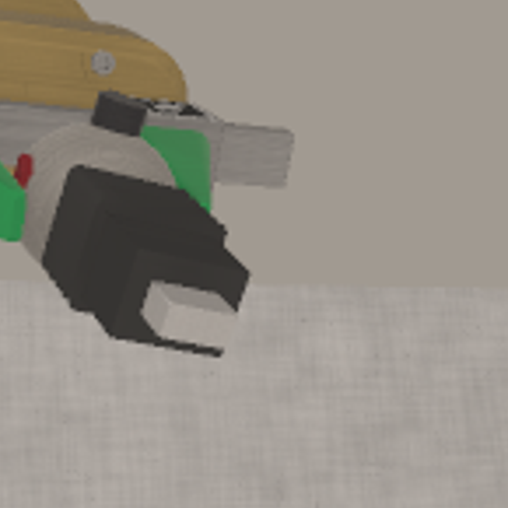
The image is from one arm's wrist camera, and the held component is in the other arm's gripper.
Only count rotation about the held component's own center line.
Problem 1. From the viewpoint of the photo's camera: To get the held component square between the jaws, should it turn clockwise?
No
